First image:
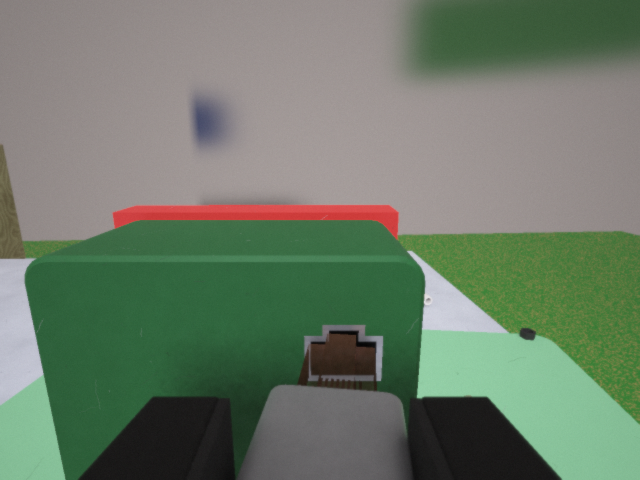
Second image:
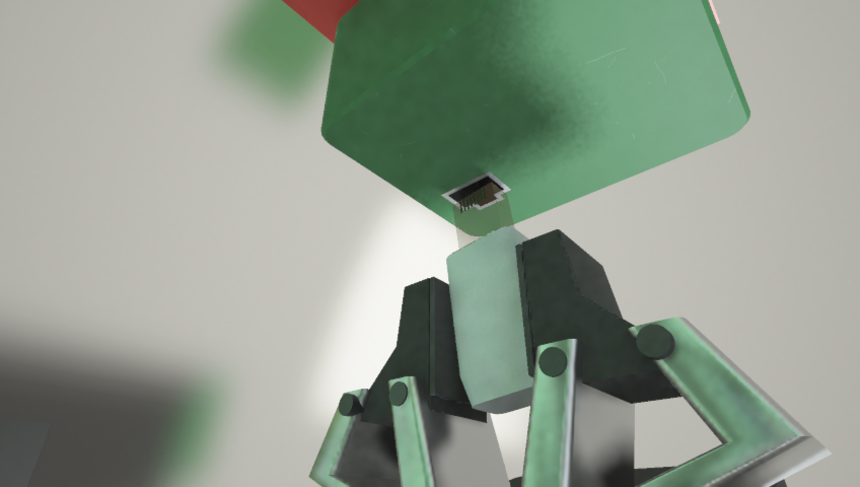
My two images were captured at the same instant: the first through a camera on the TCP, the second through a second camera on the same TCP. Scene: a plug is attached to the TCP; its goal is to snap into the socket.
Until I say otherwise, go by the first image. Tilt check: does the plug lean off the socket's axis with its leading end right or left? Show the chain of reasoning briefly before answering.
Leading end at (341, 361)
20 mm back along its center line: (331, 452)
If it were straight, that would be at (350, 452)
The difference has a component of 19.3 px left
At about 8.03 px/mm, that's 19.3 / 8.03 = 2.4 mm
Its rear end leans asin(2.4 / 20) = 7° that way, so its leading end points right
=> Right
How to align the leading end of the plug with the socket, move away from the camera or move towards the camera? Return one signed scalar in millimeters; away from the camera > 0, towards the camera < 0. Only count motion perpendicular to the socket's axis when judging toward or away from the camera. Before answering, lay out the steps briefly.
The first image: leading end at (341, 361), socket at (343, 358)
The second image: leading end at (479, 199), socket at (475, 192)
Let g be the gap along the axis, d the offset away from the first image's camera, and s the offset to the right in the first image
s ≈ -0.4 mm
In the first image it looks 0.4 mm out along the axis: 0.53 g + 0.85 d = 0.4
In the second image it looks 1.7 mm out along the axis: 0.81 g - 0.45 d + 0.38 s = 1.7
Solving: g = 1.9 mm, d = -0.7 mm
=> 0.7
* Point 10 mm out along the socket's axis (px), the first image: (347, 394)
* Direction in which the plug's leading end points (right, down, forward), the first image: [0.12, -0.24, 0.96]
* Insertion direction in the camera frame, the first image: [0.00, -0.24, 0.97]
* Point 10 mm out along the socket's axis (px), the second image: (477, 227)
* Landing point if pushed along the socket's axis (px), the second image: (479, 192)
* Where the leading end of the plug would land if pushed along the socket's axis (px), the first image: (340, 355)
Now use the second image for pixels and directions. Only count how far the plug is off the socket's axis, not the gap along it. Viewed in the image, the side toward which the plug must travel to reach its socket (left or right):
Left
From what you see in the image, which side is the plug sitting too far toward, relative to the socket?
The right
